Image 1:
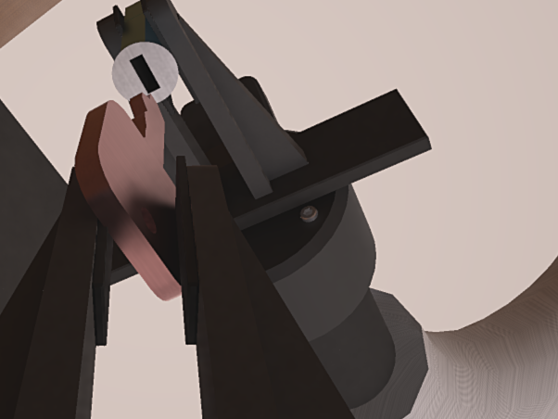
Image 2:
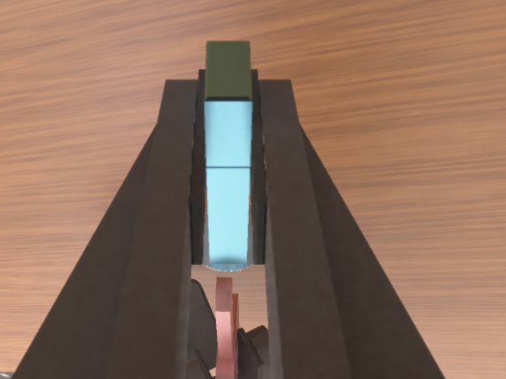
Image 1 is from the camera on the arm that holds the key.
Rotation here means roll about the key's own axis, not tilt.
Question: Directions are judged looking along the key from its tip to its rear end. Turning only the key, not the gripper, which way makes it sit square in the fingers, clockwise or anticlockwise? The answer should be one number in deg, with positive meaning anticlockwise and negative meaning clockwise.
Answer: 30.7
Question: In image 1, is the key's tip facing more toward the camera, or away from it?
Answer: away
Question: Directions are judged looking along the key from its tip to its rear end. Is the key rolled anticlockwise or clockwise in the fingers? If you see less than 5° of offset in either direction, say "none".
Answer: clockwise
